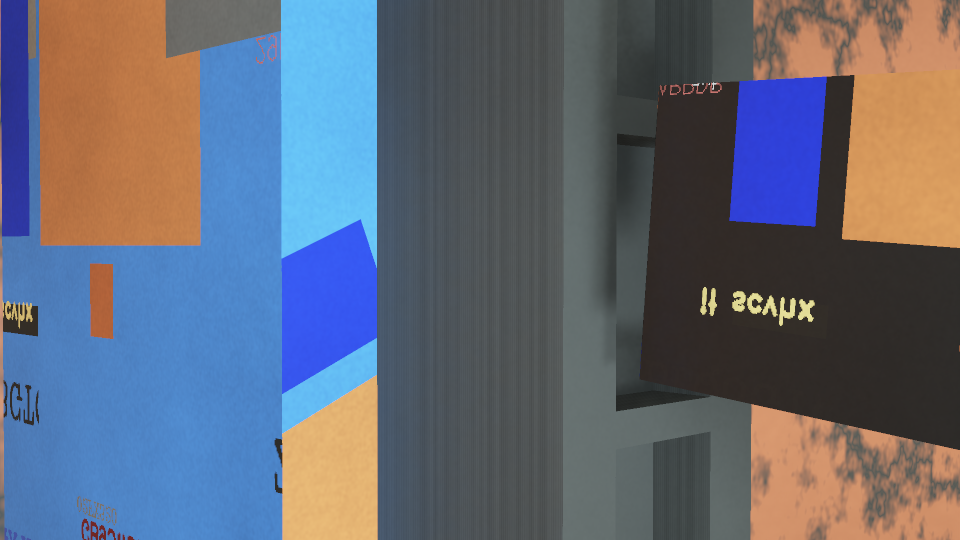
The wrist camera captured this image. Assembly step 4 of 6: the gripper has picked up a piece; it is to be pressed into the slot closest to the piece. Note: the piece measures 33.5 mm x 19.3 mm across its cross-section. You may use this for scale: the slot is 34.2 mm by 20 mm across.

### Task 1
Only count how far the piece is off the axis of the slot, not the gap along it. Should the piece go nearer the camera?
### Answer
No
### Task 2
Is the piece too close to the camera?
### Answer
Yes.
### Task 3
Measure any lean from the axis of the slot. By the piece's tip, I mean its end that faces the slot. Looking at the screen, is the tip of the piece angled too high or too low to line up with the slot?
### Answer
Too high
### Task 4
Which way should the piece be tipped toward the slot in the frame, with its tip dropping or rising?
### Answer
dropping
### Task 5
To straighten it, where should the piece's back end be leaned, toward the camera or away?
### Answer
It should be leaned away from the camera.
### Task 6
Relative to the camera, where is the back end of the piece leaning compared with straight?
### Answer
Toward the camera
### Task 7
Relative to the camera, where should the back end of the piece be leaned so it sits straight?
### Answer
Away from the camera
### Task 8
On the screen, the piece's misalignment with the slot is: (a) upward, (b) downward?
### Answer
(a) upward
